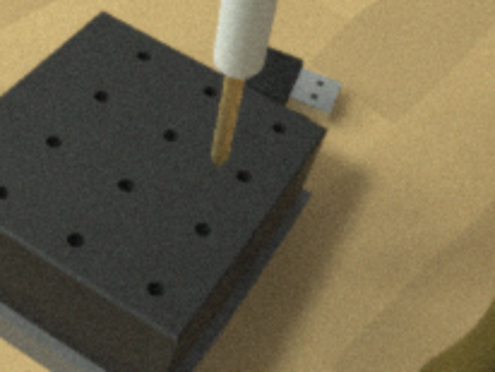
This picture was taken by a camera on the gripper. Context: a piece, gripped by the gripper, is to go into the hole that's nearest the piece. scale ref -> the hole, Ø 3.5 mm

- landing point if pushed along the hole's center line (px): (190, 245)

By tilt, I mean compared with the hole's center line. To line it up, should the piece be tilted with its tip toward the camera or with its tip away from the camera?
Tilt it 16° with its tip toward the camera.

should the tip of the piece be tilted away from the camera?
no
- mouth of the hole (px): (203, 229)
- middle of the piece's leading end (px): (217, 167)

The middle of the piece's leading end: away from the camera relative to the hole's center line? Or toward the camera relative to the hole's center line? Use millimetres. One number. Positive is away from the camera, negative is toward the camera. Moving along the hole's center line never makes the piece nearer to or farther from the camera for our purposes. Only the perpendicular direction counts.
-4.9

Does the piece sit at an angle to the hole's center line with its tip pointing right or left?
right

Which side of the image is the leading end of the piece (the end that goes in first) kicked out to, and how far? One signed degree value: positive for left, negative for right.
-4°
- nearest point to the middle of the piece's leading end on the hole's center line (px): (231, 151)
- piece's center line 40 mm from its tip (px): (243, 34)
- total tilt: 16 degrees
